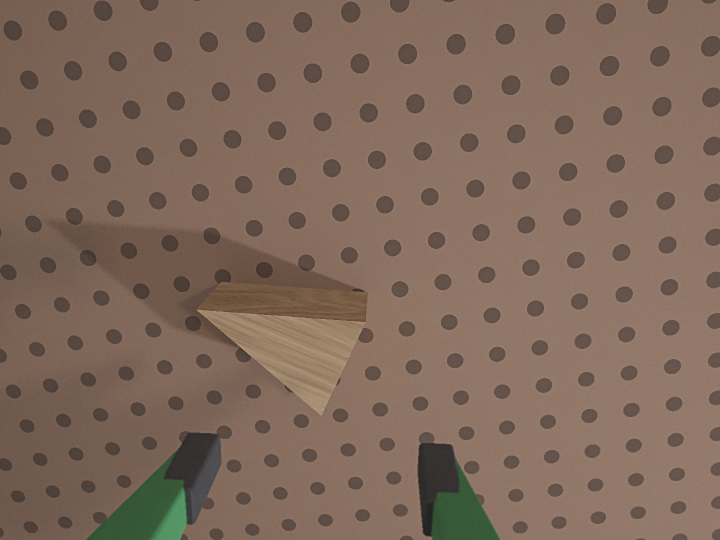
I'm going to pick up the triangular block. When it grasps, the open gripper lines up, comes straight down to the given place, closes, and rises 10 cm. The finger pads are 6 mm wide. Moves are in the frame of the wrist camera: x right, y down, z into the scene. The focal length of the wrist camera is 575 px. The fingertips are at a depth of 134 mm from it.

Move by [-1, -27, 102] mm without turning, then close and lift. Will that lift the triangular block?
No.
